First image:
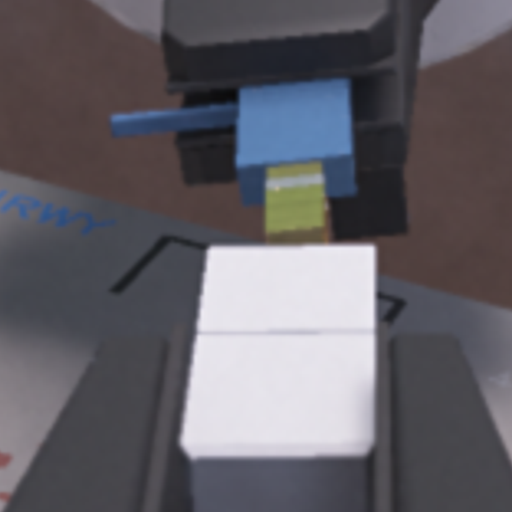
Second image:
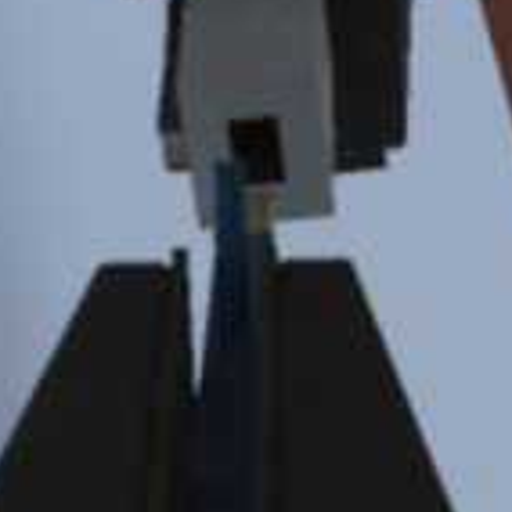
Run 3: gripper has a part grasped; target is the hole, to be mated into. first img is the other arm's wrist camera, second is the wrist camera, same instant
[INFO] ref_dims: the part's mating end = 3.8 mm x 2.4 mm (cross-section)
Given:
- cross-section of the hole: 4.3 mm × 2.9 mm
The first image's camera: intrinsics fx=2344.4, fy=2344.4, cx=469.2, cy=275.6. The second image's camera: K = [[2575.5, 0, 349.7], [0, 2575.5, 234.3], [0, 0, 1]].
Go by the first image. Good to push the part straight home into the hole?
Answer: Not yet. Turn the part 5° counterclockwise, as seen from its back end. Then guide it straight in.
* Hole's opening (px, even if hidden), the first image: (293, 309)
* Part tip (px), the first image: (297, 244)
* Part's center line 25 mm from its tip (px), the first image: (295, 95)
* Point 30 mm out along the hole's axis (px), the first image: (305, 123)
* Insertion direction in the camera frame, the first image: [0.04, 0.44, -0.90]
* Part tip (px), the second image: (254, 220)
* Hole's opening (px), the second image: (256, 151)
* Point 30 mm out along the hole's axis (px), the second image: (246, 401)
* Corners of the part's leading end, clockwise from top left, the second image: (233, 190), (274, 190), (276, 248), (235, 249)
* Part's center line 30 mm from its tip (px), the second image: (230, 486)
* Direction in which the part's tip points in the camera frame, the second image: [0.00, -0.43, 0.90]
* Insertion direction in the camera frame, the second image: [-0.02, -0.45, 0.89]
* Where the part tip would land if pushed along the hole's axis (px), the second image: (257, 150)
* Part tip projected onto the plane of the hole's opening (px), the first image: (292, 310)
